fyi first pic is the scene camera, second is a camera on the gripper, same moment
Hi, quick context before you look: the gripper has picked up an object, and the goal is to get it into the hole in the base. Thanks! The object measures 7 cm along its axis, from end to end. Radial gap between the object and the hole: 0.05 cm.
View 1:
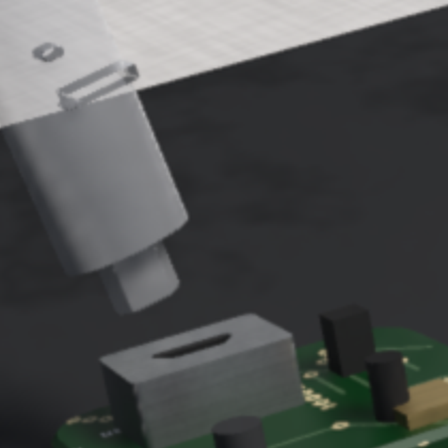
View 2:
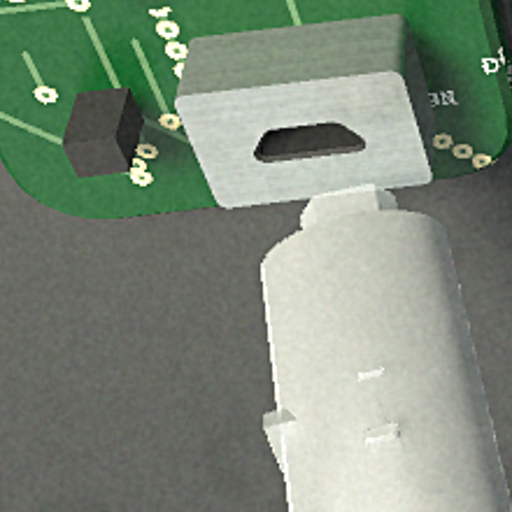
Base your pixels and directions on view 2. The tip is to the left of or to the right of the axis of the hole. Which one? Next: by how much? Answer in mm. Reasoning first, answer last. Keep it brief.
Tip at (345, 197), hole at (307, 141)
Gap along the axis ≈ 6.4 mm
Pushed straight in, it lands at (351, 149)
Its miss has a component of 44.5 px to the right
Scale that way ≈ 11.41 px/mm
Offset = 44.5 / 11.41 = 3.9 mm
Answer: right, 3.9 mm
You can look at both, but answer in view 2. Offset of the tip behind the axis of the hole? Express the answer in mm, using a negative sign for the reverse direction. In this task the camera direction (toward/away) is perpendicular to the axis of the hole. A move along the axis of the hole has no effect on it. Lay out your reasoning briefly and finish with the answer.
View 2: tip at (345, 197), hole at (307, 141)
View 1: tip at (150, 301), hole at (194, 347)
Let g be the gap along the axis, d the offset away from view 2's camera, and s the offset to the right in view 2
s ≈ 3.9 mm
In view 2 it looks 4.4 mm out along the axis: 0.67 g + 0.74 d - 0.01 s = 4.4
In view 1 it looks 6.3 mm out along the axis: 0.96 g + 0.28 d + 0.02 s = 6.3
Solving: g = 6.4 mm, d = 0.2 mm
Answer: 0.2
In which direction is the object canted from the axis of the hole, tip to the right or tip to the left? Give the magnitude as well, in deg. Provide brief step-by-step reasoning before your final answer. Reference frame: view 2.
Tip at (345, 197)
30 mm back along its center line: (391, 456)
If it were straight, that would be at (312, 470)
The difference has a component of 75.5 px to the right
At about 13.62 px/mm, that's 75.5 / 13.62 = 5.5 mm
Its back end leans asin(5.5 / 30) = 11° that way, so its tip points to the left
Answer: left, 11 degrees
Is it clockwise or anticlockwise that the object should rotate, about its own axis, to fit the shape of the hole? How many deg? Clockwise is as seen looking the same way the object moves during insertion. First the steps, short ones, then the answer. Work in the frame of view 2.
Across its tip, its midline runs from (299, 207) to (390, 187)
Matched to the hole, that would run from (300, 209) to (390, 186)
So it's rolled about 2° clockwise
Answer: anticlockwise, 2 degrees
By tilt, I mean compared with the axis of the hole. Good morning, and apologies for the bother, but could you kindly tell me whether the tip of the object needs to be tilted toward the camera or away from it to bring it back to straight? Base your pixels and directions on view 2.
Toward
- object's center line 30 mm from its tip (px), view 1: (48, 64)
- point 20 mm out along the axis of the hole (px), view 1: (160, 182)
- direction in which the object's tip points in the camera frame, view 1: [0.37, 0.87, 0.33]
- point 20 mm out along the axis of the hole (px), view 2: (283, 303)
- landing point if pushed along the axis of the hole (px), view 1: (162, 352)
